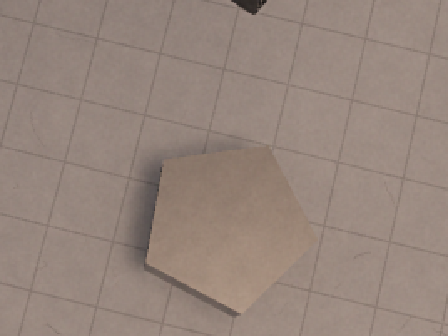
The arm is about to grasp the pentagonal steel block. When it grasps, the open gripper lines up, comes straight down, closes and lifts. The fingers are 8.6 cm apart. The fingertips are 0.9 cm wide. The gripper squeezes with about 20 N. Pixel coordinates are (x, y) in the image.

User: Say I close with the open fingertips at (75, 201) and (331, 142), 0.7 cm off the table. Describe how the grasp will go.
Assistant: It's held firmly, and lifts cleanly.
